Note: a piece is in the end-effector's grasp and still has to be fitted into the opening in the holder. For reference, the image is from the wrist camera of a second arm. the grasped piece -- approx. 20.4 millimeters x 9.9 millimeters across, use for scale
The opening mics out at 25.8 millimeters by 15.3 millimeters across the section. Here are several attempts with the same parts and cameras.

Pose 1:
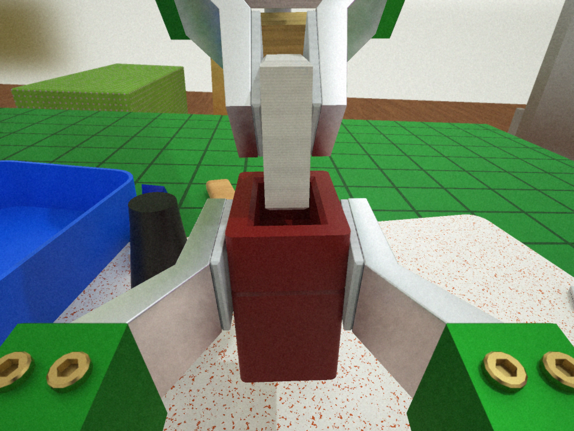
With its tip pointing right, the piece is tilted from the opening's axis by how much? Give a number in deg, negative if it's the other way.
0
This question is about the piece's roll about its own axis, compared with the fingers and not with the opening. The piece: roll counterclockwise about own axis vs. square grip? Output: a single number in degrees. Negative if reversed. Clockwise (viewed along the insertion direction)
0
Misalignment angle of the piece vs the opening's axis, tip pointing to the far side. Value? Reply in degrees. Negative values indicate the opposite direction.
0
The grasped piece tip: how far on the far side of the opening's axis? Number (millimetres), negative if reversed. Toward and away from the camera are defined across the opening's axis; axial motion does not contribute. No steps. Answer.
0.0
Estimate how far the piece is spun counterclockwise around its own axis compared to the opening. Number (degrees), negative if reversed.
0
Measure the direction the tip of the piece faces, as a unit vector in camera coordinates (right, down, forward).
[0.00, 0.88, 0.48]

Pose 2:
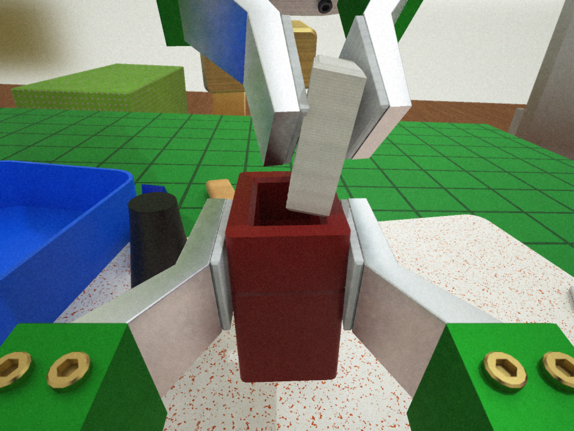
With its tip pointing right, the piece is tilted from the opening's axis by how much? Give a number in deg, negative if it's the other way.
-10
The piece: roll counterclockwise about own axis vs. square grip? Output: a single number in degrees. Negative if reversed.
-17
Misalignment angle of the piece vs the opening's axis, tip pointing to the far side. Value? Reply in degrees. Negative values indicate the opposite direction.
1
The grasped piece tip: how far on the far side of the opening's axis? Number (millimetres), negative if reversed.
-1.0
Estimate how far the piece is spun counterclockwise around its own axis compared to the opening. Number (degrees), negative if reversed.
-6
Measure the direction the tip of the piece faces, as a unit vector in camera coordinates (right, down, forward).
[-0.17, 0.85, 0.49]

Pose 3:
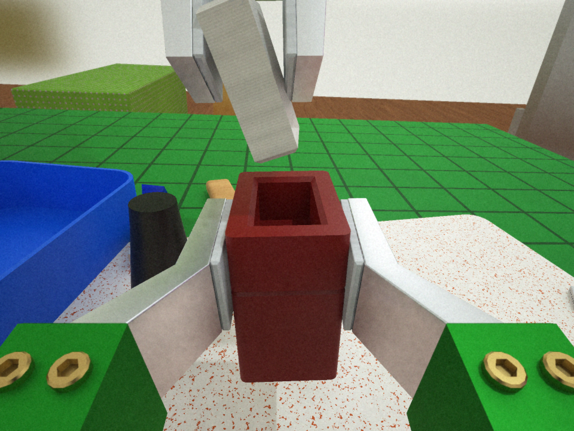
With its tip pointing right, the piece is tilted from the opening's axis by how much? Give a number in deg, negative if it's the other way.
19
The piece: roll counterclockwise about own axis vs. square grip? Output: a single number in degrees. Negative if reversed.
-5
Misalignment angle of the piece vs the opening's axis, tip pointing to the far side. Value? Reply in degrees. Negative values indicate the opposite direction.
-3
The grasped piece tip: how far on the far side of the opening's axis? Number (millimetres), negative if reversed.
2.0
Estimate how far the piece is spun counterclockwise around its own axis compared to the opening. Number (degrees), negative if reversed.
-4
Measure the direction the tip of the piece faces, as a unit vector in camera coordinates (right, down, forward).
[0.33, 0.85, 0.42]

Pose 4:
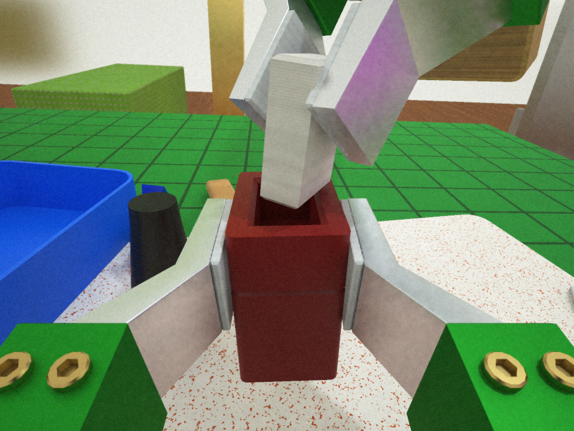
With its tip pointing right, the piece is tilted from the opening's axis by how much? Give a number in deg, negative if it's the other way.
-7
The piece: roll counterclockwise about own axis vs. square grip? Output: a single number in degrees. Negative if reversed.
14
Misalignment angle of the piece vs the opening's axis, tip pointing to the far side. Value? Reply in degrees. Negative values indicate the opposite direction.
0
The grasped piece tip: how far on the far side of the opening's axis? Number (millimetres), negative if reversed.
0.4
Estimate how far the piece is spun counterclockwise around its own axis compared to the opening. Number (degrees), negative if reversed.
-29
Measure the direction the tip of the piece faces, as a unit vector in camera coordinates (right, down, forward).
[-0.11, 0.87, 0.47]

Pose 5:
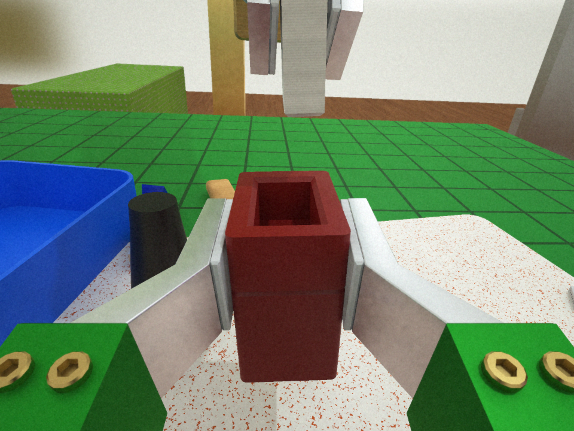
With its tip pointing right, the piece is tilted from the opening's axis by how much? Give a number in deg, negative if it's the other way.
1
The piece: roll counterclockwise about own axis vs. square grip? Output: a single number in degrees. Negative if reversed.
0
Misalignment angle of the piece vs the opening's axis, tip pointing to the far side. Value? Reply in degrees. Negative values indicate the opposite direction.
0
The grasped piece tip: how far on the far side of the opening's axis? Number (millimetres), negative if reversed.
17.6
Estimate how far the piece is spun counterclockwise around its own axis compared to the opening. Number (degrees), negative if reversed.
0
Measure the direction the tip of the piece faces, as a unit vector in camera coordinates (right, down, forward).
[0.03, 0.88, 0.48]
